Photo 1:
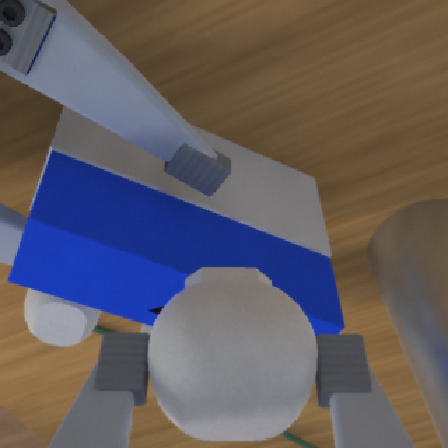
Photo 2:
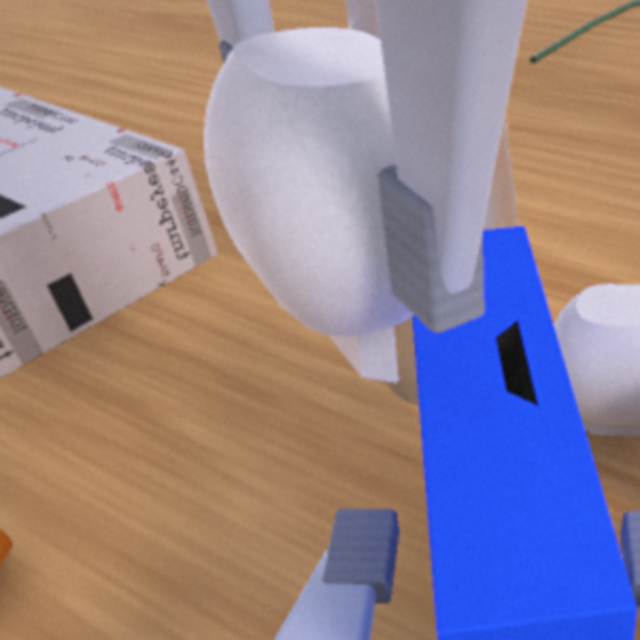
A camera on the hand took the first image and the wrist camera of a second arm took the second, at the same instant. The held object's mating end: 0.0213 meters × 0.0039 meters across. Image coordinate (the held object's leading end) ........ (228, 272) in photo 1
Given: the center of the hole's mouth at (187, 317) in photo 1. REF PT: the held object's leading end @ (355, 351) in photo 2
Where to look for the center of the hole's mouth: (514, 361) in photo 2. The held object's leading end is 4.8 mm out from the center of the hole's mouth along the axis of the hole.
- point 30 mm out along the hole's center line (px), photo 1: (184, 408)
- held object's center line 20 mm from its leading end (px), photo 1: (231, 338)
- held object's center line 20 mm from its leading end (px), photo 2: (339, 224)
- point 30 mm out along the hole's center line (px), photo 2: (505, 173)
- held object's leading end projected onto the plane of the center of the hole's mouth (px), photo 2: (361, 377)
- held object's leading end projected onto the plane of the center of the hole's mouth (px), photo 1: (228, 259)

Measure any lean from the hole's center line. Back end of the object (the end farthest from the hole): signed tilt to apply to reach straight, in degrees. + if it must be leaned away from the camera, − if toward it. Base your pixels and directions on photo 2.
-2°

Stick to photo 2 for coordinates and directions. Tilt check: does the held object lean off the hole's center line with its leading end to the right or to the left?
left

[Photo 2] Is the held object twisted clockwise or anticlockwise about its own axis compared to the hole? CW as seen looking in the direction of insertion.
anticlockwise
